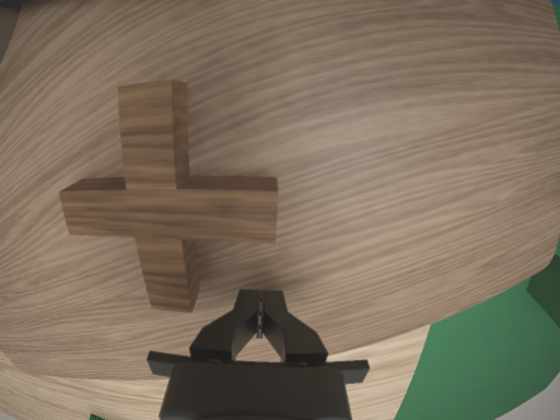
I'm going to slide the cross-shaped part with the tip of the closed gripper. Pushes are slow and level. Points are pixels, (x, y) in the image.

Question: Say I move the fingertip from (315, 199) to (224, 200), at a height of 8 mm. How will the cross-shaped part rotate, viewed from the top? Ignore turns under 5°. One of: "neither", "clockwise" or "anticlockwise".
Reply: neither
